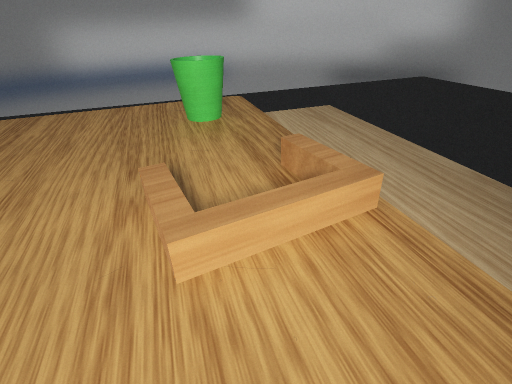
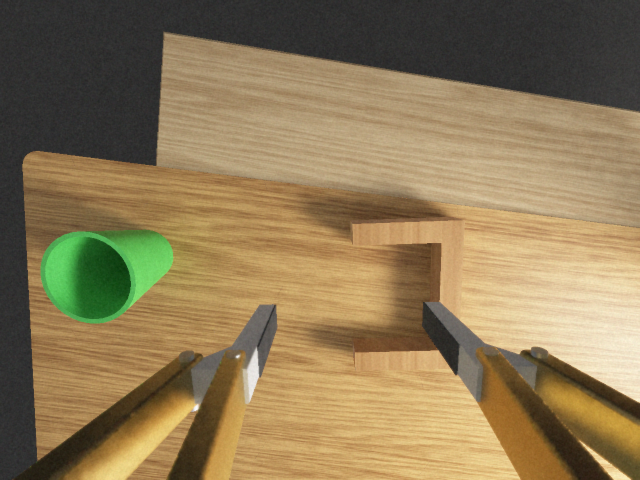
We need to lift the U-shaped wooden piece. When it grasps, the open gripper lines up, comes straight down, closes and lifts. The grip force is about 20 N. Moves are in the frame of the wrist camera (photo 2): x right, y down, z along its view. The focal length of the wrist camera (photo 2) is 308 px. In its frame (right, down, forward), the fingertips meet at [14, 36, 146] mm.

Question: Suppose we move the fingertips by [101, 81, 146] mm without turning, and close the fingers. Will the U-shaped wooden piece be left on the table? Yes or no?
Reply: Yes
